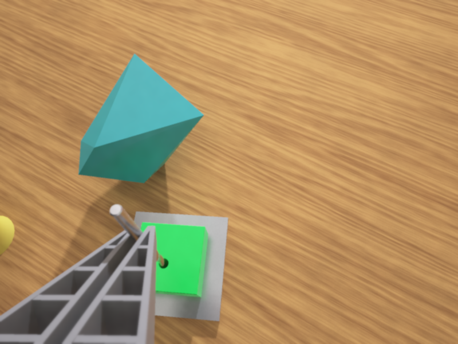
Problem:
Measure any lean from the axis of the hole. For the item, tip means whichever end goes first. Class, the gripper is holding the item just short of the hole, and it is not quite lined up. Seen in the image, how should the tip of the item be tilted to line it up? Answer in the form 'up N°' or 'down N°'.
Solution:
up 5°

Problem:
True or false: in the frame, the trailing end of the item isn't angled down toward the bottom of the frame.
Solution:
True

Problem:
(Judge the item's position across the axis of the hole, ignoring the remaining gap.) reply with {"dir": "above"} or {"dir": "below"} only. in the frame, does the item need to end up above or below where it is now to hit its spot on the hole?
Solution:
{"dir": "above"}

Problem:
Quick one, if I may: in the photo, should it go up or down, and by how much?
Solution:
Up, 1.8 mm

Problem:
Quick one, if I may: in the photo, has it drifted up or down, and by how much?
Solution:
Down, 1.8 mm

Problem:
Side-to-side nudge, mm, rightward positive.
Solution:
-2.3 mm

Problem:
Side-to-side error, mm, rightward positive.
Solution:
2.3 mm

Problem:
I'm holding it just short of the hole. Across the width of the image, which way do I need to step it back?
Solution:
To the left.
